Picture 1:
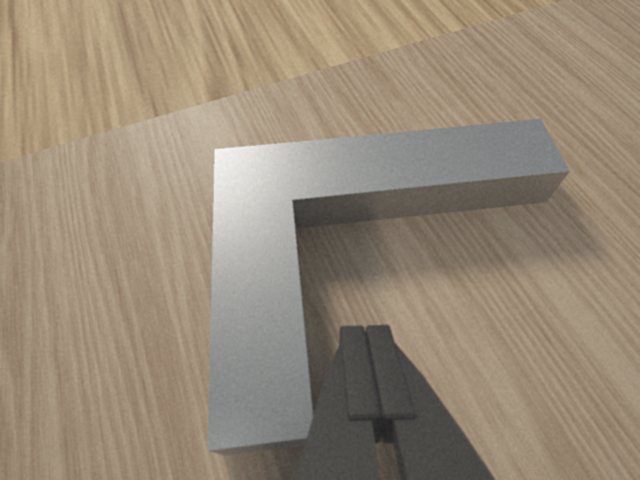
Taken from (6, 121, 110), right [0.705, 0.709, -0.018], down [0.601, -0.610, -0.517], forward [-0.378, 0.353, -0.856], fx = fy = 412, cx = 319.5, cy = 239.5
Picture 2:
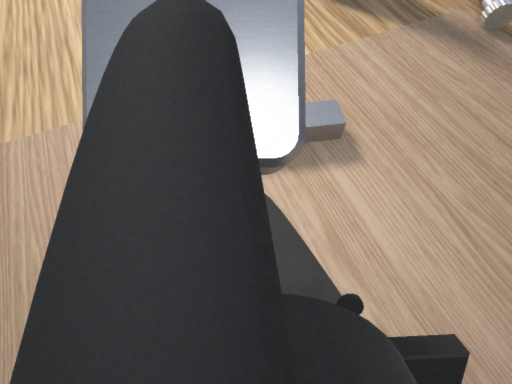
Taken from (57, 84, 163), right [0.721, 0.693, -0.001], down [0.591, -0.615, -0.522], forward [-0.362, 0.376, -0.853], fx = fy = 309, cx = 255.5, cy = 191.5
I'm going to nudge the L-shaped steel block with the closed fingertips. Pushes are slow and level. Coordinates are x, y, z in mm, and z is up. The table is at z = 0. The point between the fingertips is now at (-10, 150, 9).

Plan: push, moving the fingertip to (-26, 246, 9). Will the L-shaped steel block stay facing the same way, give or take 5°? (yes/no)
no

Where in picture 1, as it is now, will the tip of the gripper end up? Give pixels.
(515, 113)

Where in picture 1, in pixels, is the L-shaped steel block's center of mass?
(344, 222)

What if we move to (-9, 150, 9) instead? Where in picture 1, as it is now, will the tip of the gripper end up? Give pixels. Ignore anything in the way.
(369, 340)
